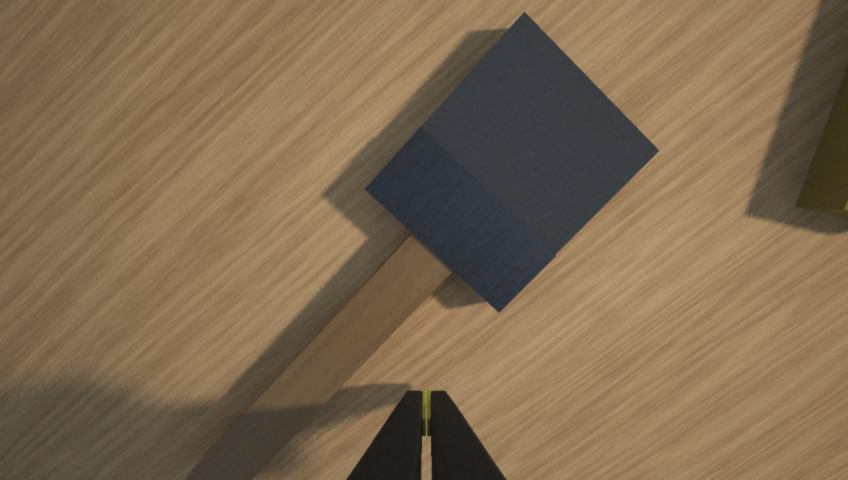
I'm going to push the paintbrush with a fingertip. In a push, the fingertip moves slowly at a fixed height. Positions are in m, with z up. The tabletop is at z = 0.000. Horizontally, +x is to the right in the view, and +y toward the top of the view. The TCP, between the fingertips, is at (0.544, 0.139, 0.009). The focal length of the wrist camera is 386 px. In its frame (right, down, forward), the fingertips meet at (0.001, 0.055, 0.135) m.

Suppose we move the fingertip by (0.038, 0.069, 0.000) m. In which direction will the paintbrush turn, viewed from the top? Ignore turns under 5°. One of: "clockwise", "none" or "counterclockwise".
counterclockwise

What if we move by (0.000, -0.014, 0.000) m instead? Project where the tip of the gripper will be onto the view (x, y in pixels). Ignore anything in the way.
(426, 434)

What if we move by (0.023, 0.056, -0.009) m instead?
(491, 236)

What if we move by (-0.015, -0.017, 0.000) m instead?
(385, 441)

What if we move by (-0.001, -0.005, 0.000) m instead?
(424, 411)

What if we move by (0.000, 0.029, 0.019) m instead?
(426, 342)
